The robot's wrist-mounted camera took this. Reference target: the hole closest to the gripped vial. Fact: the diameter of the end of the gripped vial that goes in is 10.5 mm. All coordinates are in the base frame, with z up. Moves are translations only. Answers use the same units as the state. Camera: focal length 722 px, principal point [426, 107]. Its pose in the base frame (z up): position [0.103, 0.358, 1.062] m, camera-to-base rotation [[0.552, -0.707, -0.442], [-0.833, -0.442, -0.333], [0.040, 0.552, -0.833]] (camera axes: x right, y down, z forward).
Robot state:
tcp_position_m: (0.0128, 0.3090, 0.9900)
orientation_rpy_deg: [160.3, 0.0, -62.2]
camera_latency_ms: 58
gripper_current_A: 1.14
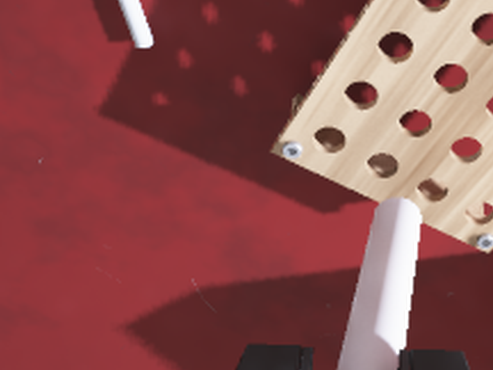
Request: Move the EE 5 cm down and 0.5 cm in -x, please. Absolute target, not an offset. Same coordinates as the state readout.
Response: (0.0078, 0.3090, 0.9400)
